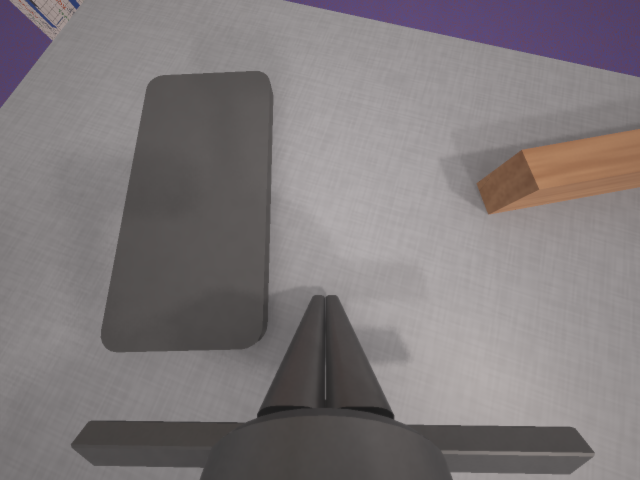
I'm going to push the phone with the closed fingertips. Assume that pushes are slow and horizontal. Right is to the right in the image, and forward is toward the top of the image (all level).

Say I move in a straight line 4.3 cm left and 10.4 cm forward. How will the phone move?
It slides, and turns counterclockwise by about 10° (seen from above).

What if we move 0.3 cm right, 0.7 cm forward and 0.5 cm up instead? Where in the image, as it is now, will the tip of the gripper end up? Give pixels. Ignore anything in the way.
[331, 289]

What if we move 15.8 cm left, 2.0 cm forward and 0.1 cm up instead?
[13, 264]
